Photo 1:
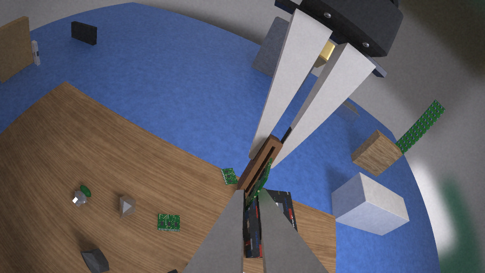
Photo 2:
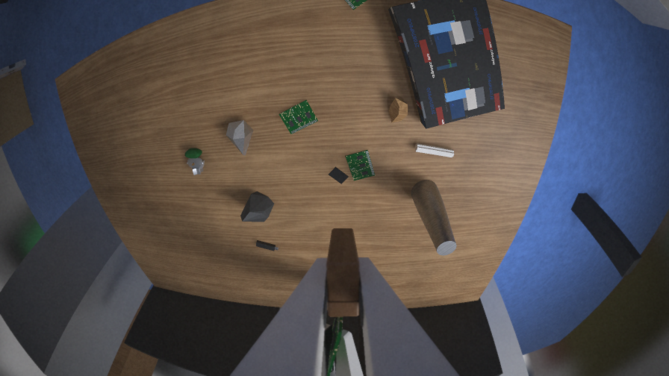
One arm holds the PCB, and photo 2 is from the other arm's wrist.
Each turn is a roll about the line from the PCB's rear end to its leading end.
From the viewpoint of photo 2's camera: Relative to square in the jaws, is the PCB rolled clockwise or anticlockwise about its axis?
Anticlockwise
